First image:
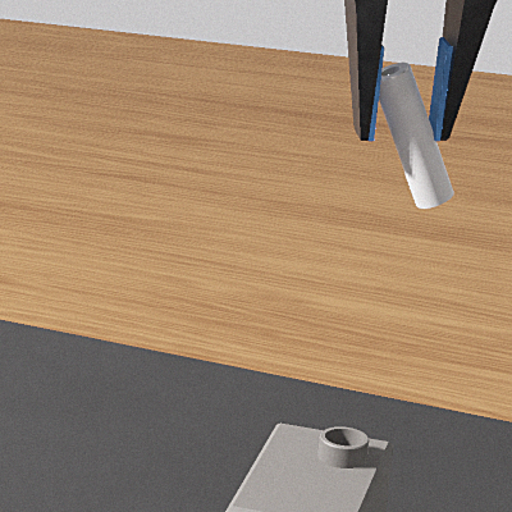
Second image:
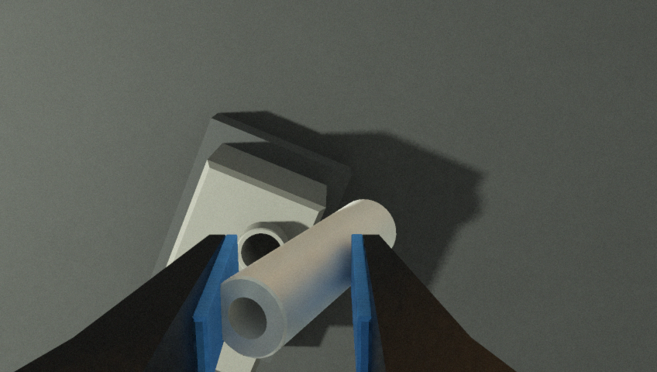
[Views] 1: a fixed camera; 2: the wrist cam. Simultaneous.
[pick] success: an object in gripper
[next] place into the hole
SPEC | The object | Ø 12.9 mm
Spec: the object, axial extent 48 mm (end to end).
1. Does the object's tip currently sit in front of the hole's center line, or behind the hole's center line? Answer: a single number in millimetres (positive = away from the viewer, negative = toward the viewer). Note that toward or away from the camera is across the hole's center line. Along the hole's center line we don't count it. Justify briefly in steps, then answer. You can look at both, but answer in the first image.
The first image: tip at [434, 198], hole at [344, 437]
The second image: tip at [366, 229], hole at [261, 253]
Let g be the gap along the axis, d the offset away from the first image's camera, and s the offset to the right in the first image
s ≈ 21.2 mm
In the first image it looks 83.2 mm out along the axis: 0.9 g + 0.44 d - 0.01 s = 83.2
In the second image it looks -10.8 mm out along the axis: 0.33 g - 0.94 d - 0.05 s = -10.8
Solving: g = 74.8 mm, d = 36.6 mm
So: 36.6
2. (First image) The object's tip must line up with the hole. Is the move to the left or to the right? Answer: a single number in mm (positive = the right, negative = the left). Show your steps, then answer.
Tip at [434, 198], hole at [344, 437]
Gap along the axis ≈ 75.0 mm
Pushed straight in, it lands at [411, 399]
Its miss has a component of 62.4 px to the right
Scale that way ≈ 2.94 px/mm
Offset = 62.4 / 2.94 = 21.2 mm
So: -21.2
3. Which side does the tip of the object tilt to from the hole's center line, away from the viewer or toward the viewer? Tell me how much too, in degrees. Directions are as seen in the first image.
7° away
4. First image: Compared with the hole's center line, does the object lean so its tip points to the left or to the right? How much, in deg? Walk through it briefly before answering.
Tip at [434, 198]
30 mm back along its center line: [407, 119]
If it were straight, that would be at [445, 111]
The difference has a component of 36.7 px to the left
At about 3.12 px/mm, that's 36.7 / 3.12 = 11.8 mm
Its tail end leans asin(11.8 / 30) = 23° that way, so its tip points to the right
So: 23° right
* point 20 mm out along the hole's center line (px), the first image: [349, 383]
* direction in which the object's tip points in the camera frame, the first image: [0.41, 0.82, 0.40]
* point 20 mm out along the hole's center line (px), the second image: [254, 274]
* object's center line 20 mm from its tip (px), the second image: [326, 259]
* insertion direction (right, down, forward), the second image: [0.01, -0.22, 0.97]
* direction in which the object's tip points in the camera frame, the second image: [0.41, -0.22, 0.88]
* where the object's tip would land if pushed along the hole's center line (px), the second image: [355, 160]
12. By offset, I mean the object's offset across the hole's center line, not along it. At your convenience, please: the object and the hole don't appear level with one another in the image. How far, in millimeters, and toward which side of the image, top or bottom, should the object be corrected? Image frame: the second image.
Toward the bottom, 30.1 mm
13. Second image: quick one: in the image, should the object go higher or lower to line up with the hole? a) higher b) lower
b
